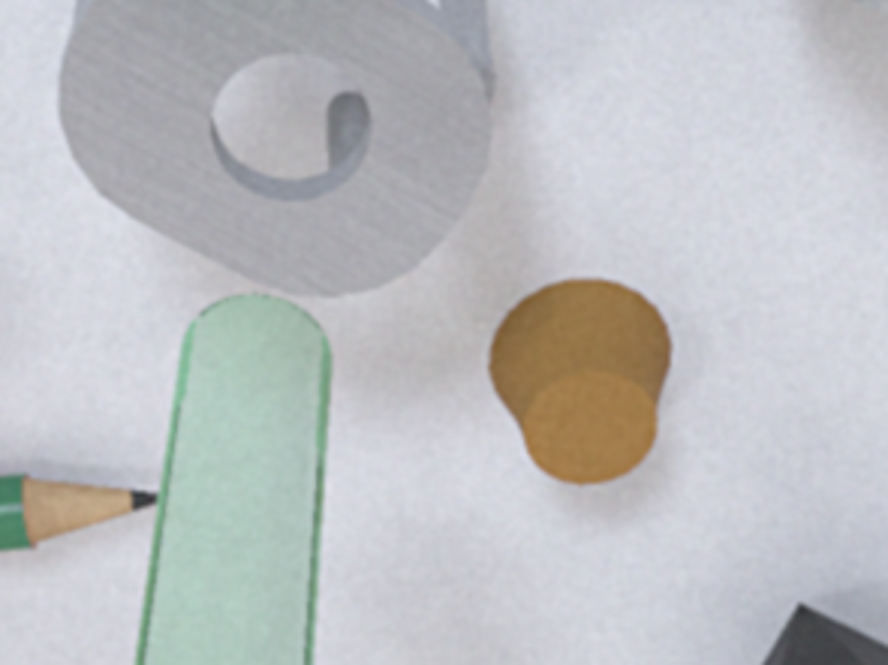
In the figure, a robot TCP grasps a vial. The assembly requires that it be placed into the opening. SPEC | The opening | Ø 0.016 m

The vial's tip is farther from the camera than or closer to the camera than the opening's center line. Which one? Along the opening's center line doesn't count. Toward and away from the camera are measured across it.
Farther

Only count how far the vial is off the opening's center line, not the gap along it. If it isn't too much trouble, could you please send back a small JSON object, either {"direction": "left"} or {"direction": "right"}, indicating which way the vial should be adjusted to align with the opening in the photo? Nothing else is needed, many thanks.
{"direction": "right"}

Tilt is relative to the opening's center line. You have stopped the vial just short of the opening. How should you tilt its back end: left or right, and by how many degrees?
Right, 2.4°

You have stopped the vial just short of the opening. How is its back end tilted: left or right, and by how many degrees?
Left, 2.4°

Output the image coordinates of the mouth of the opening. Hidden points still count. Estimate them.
(291, 129)

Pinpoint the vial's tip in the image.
(256, 355)

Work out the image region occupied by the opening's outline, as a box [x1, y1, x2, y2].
[211, 53, 371, 201]

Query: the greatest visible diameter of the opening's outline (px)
160

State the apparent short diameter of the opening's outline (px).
147

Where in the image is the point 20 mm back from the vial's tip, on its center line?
(243, 484)

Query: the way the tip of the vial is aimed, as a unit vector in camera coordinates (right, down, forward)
[0.05, -0.67, 0.74]

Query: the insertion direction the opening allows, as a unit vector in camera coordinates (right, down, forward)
[0.01, -0.68, 0.73]

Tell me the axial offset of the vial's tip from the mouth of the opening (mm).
39.6

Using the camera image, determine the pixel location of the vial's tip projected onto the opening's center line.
(289, 342)

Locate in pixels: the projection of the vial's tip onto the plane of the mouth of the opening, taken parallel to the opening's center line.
(261, 141)
